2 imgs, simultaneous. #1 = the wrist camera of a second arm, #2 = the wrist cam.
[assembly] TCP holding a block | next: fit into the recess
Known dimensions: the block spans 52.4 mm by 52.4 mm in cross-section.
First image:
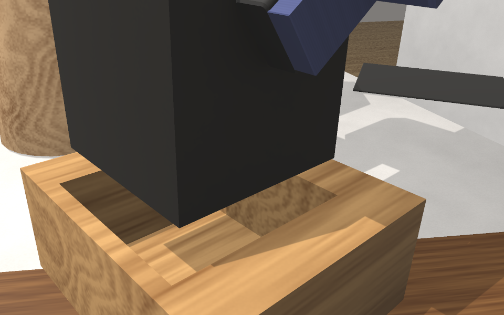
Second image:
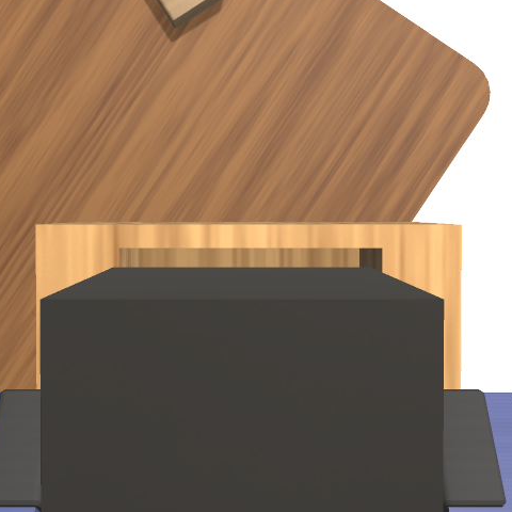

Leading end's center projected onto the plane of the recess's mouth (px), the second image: (241, 380)
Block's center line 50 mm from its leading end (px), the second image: (241, 488)
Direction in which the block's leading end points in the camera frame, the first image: [-0.03, 0.90, 0.43]
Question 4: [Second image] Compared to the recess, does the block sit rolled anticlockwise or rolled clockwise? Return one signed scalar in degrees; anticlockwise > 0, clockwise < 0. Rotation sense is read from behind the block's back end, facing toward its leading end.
0
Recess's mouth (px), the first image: (197, 189)
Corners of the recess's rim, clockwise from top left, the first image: (59, 183), (212, 135), (337, 195), (171, 285)
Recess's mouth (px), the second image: (250, 379)
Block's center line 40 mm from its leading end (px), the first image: (199, 3)
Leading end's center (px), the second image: (241, 394)
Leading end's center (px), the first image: (202, 152)
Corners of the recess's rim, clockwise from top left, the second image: (118, 247), (382, 247), (381, 509), (119, 509)
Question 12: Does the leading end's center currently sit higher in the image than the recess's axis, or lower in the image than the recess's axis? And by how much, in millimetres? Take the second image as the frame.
Lower, 0.3 mm
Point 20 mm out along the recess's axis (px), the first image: (196, 126)
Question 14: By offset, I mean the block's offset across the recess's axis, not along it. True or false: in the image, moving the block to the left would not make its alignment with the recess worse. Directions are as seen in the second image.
False
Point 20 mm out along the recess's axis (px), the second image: (251, 403)
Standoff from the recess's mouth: 12.6 mm
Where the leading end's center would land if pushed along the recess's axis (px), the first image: (202, 191)
